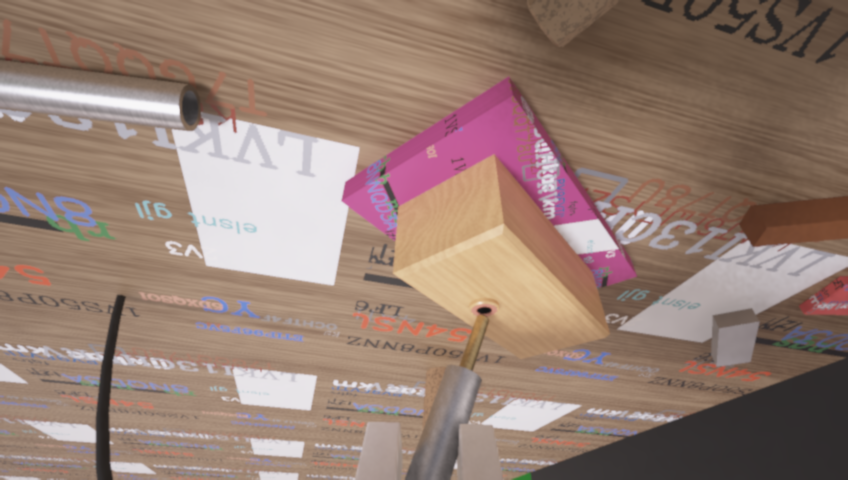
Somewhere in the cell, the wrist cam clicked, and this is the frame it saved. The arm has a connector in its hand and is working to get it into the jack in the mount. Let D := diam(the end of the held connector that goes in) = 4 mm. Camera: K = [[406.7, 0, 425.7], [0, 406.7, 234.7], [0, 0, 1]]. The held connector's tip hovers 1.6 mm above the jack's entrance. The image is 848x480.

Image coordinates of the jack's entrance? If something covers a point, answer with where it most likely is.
(484, 310)
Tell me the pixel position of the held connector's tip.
(483, 316)
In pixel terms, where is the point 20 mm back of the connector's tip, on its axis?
(461, 380)
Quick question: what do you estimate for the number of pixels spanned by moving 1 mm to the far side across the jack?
1.6
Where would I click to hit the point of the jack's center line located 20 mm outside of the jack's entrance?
(489, 377)
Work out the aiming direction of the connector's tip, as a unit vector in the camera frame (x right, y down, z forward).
[0.38, -0.76, 0.53]
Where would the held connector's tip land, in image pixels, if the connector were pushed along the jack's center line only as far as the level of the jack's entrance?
(483, 312)
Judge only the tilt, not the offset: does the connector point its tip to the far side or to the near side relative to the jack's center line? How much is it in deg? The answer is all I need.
Near side, 1.0°
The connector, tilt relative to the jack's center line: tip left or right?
Right
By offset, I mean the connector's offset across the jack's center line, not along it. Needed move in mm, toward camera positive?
1.1 mm
